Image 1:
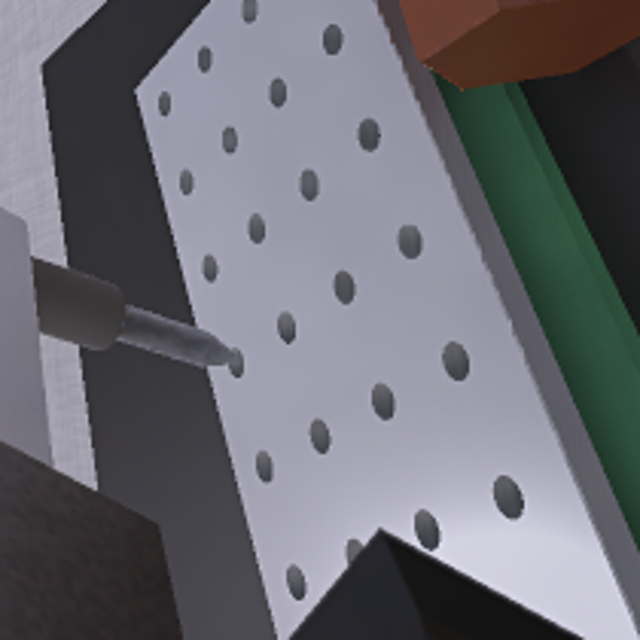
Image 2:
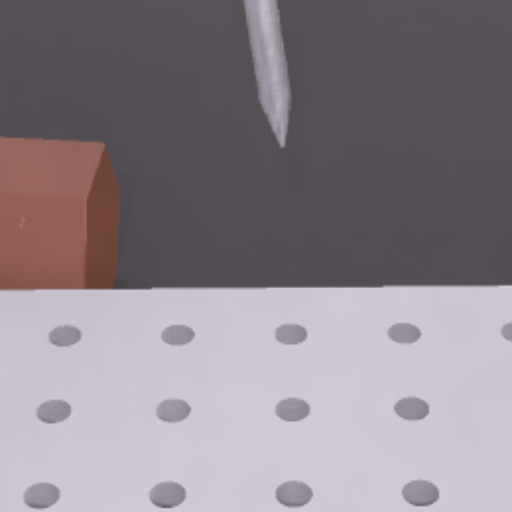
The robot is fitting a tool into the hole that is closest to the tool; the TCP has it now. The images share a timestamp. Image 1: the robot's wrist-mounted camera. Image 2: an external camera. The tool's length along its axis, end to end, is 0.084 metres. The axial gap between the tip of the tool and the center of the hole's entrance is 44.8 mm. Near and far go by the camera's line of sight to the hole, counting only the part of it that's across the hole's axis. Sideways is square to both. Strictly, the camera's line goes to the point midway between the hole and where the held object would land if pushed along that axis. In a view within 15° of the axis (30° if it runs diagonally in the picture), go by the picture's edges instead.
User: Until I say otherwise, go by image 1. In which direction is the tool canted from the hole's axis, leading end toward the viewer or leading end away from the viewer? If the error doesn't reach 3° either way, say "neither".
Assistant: Away

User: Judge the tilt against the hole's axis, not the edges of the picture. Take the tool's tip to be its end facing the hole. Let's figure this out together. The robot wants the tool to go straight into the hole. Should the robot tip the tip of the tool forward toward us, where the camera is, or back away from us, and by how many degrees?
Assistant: Forward toward us, 14 degrees.

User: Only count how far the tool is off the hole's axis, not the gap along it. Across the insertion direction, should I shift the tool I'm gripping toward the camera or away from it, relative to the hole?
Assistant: I should shift it toward the camera.

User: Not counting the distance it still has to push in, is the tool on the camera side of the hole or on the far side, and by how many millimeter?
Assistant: On the far side, 1 mm.

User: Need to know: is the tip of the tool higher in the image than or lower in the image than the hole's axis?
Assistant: Higher

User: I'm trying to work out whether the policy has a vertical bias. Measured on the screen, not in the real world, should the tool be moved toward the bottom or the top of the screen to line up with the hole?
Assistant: Bottom

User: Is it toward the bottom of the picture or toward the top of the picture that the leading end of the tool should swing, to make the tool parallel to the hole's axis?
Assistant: Up

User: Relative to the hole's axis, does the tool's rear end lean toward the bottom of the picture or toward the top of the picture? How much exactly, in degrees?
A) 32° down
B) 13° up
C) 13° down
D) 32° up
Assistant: B

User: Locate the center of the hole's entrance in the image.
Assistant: (455, 361)

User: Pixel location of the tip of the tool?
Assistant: (240, 360)

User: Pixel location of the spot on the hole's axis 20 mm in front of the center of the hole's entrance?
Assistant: (365, 364)

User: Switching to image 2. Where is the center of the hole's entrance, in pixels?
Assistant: (290, 334)

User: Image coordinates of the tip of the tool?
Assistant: (283, 146)

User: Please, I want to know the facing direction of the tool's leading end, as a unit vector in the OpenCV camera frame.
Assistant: [0.16, 0.88, 0.44]

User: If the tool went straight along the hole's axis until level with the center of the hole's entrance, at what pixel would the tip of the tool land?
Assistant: (283, 336)

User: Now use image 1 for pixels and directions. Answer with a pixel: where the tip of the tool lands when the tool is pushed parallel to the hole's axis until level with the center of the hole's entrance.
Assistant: (449, 354)
